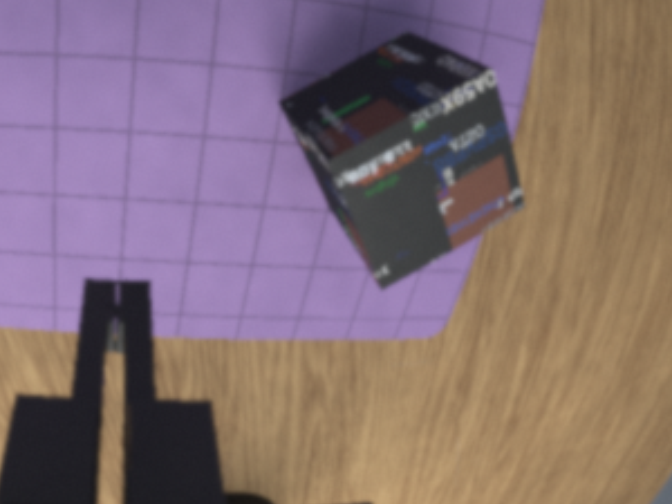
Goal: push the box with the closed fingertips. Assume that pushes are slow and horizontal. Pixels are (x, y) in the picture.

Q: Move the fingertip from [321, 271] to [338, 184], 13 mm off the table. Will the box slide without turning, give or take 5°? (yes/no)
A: no
